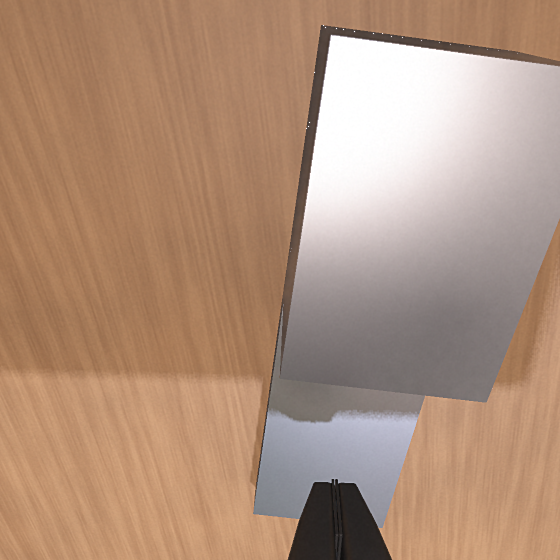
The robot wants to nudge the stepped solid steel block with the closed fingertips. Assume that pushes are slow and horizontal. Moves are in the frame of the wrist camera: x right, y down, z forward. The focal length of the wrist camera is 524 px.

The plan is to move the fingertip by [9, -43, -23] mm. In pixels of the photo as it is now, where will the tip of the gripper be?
[389, 327]

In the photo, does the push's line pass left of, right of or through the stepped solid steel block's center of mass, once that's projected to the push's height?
Through it

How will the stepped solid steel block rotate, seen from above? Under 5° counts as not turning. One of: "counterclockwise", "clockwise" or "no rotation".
no rotation
